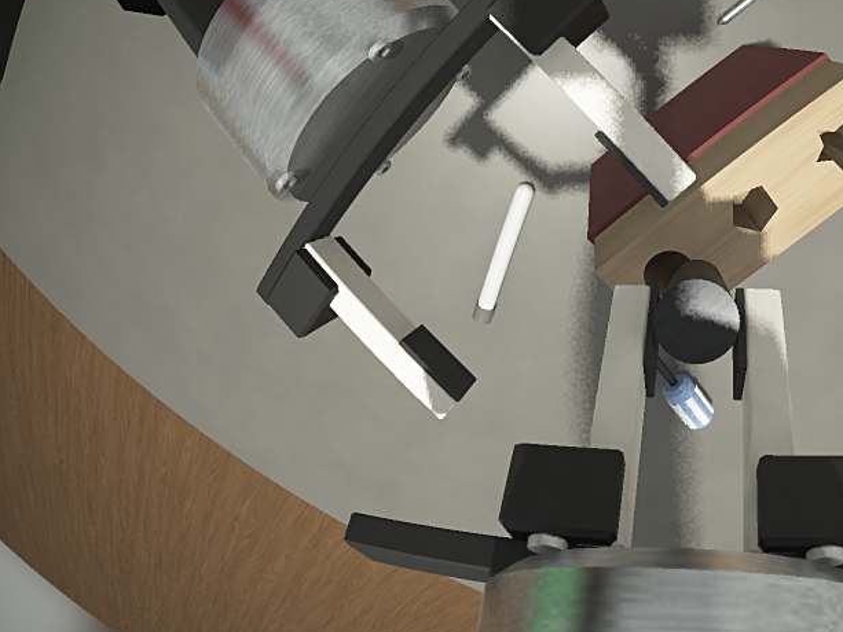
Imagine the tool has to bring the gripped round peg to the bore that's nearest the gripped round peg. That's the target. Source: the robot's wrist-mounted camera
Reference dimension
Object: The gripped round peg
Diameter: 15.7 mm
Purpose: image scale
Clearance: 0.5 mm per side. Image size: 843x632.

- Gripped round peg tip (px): [697, 284]
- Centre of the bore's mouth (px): [669, 274]
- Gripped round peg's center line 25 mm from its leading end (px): [697, 293]
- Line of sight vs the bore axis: 26°
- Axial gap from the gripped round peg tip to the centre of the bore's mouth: 9.3 mm
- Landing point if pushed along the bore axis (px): [692, 272]
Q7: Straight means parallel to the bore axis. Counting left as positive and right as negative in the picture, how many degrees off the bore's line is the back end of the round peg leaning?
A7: 3°
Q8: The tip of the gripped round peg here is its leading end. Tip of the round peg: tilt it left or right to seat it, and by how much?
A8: Left by 3°
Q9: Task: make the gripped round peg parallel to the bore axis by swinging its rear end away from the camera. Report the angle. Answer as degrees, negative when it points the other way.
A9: 22
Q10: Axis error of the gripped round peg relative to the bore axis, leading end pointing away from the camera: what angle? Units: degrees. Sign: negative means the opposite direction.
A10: 22
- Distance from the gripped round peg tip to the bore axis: 7.8 mm
